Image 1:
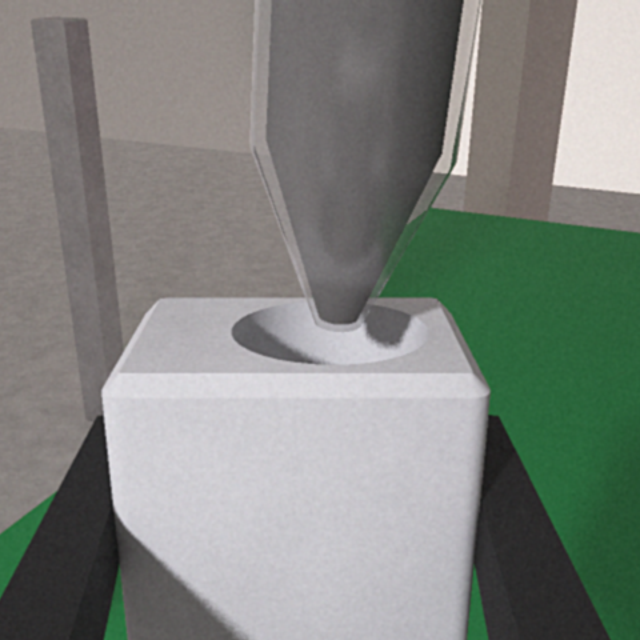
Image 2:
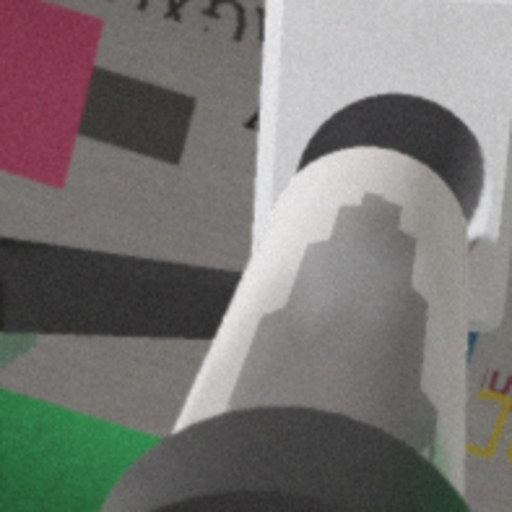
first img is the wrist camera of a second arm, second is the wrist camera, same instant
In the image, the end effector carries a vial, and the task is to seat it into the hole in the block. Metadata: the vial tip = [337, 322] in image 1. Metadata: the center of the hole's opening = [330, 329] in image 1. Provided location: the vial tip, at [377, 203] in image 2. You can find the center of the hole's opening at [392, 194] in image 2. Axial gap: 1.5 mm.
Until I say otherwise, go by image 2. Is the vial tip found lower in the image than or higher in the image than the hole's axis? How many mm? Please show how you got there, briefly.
Leading end at [377, 203], hole at [392, 194]
Gap along the axis ≈ 1.5 mm
Pushed straight in, it lands at [377, 200]
Its miss has a component of 6.0 px toward the bottom of the picture
Scale that way ≈ 7.74 px/mm
Offset = 6.0 / 7.74 = 0.8 mm
Answer: lower, 0.8 mm
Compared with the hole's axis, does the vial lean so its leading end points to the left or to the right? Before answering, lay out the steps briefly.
Leading end at [377, 203]
50 mm back along its center line: [349, 328]
If it were straight, that would be at [395, 300]
The difference has a component of 45.8 px to the left
At about 9.93 px/mm, that's 45.8 / 9.93 = 4.6 mm
Its back end leans asin(4.6 / 50) = 5° that way, so its leading end points to the right
Answer: right
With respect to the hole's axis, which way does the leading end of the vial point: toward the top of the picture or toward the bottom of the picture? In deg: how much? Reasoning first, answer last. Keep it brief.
Leading end at [377, 203]
50 mm back along its center line: [349, 328]
If it were straight, that would be at [395, 300]
The difference has a component of 29.5 px toward the bottom of the picture
At about 9.71 px/mm, that's 29.5 / 9.71 = 3.0 mm
Its back end leans asin(3.0 / 50) = 3° that way, so its leading end points toward the top of the picture
Answer: up, 3 degrees
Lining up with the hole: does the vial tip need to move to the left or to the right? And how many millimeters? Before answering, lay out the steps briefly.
Leading end at [377, 203], hole at [392, 194]
Gap along the axis ≈ 1.5 mm
Pushed straight in, it lands at [377, 200]
Its miss has a component of 15.1 px to the left
Scale that way ≈ 7.72 px/mm
Offset = 15.1 / 7.72 = 2.0 mm
Answer: right, 2.0 mm
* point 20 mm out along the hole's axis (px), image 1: [331, 172]
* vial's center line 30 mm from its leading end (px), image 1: [360, 72]
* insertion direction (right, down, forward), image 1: [0.00, 0.92, 0.40]
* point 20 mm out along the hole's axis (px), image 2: [400, 226]
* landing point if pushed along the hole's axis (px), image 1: [337, 334]
